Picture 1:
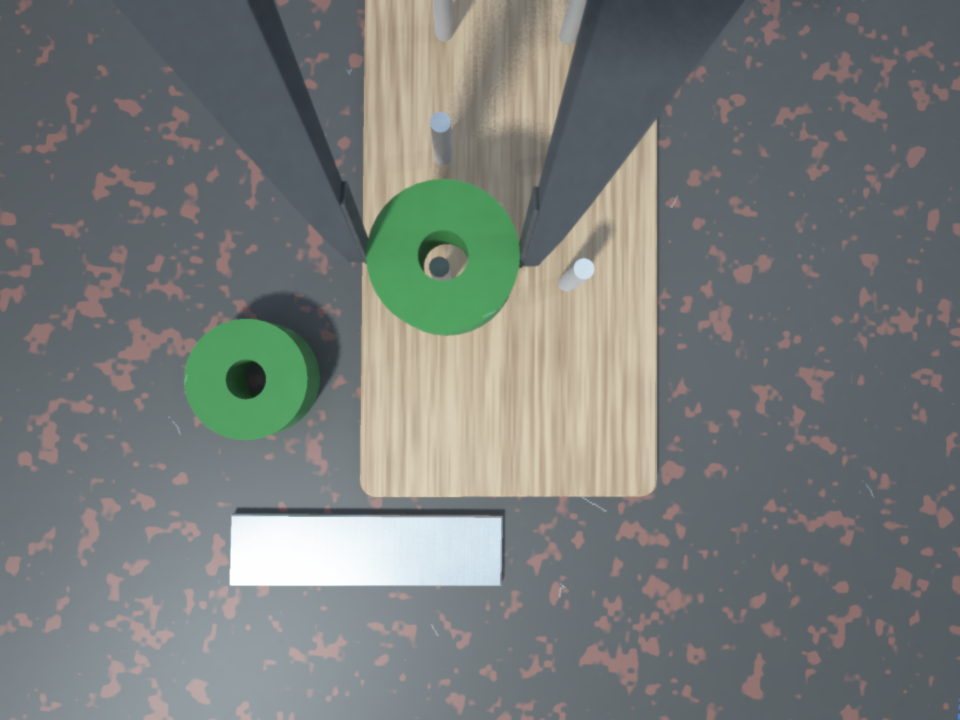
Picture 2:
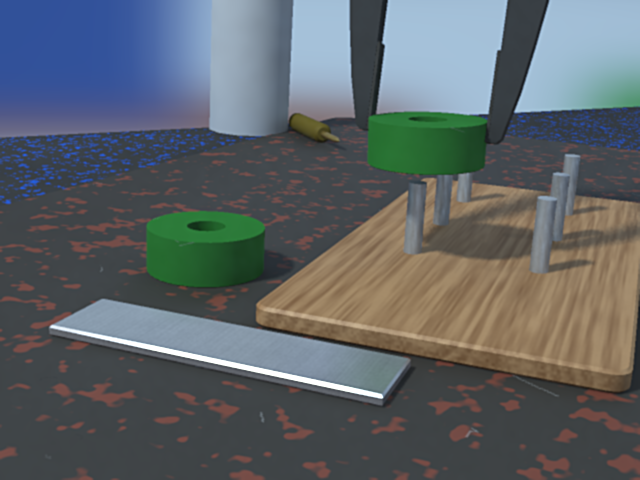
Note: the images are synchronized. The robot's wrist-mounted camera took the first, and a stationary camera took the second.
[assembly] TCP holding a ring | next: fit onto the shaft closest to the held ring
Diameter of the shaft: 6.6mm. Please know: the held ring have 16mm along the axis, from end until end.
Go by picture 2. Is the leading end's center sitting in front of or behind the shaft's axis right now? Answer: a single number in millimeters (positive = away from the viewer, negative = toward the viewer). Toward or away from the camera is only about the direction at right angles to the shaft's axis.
-2
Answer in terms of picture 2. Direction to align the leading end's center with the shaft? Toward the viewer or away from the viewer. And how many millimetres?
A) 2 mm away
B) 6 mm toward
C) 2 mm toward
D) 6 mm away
A
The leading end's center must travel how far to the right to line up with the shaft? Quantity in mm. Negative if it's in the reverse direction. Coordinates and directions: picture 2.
-2
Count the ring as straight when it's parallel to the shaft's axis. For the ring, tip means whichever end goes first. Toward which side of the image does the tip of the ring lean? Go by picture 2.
Right
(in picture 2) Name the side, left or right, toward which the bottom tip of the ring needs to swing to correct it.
left
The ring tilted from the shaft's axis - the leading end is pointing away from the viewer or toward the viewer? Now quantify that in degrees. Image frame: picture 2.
0 degrees
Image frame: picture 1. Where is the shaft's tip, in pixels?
x=439, y=266
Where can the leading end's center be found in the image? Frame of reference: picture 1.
x=446, y=266
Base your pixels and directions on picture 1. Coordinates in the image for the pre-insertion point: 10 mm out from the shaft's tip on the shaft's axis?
x=437, y=260
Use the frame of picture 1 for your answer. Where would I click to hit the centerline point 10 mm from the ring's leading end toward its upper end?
x=444, y=260
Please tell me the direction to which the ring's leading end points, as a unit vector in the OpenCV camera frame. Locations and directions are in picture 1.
[0.00, 0.01, 1.00]
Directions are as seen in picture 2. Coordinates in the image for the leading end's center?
x=425, y=163
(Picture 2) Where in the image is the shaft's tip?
x=418, y=182
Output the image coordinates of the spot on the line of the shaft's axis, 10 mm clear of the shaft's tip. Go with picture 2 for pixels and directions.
x=420, y=155
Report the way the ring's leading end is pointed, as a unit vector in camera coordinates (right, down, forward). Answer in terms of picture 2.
[-0.01, 0.96, 0.27]
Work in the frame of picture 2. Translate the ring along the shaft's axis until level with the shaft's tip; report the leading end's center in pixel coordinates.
x=424, y=183
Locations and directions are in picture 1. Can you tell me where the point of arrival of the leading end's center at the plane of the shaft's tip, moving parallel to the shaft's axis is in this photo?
x=447, y=271
